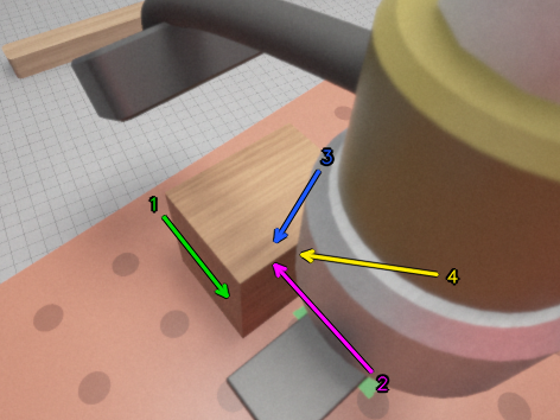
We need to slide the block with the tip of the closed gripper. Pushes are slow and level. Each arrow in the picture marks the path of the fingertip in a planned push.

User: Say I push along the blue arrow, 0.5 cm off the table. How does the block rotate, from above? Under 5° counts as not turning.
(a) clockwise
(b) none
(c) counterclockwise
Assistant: b
